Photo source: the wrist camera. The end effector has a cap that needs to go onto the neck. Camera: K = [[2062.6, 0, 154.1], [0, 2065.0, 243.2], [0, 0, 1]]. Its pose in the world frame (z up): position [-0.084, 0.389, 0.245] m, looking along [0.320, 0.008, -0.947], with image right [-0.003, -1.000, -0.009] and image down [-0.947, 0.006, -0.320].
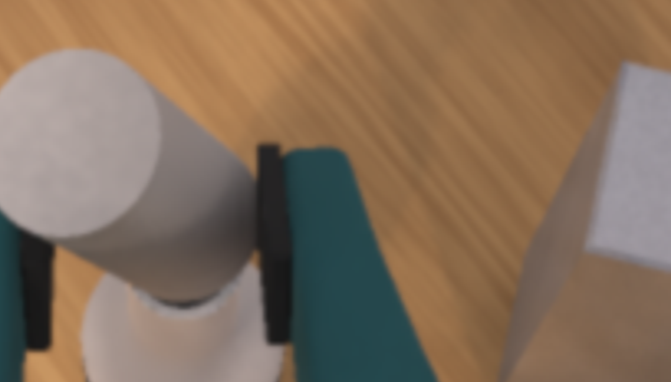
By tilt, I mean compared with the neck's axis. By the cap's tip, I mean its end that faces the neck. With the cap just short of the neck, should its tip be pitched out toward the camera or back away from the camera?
Out toward the camera

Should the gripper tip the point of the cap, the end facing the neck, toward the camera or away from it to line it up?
Toward the camera

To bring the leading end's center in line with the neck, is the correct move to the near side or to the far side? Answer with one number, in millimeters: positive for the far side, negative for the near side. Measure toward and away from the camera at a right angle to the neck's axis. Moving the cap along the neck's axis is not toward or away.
-0.2

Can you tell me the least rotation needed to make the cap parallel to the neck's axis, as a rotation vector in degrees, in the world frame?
[18, 6, 0]

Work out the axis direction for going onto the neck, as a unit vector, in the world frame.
[0.00, 0.00, -1.00]

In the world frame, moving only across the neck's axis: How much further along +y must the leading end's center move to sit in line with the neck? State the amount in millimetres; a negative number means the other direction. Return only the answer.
0.0

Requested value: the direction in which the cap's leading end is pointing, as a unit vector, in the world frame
[0.11, -0.31, -0.94]

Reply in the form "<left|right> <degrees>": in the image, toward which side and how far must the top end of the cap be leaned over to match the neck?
right 18

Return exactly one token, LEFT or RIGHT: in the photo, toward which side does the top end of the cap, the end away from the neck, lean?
LEFT
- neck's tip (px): (183, 263)
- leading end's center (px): (184, 220)
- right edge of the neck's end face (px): (241, 264)
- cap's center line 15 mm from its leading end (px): (130, 183)
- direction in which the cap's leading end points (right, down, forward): [0.32, 0.20, 0.93]
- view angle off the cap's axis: 22°
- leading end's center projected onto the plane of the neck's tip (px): (184, 261)
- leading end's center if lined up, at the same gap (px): (184, 222)
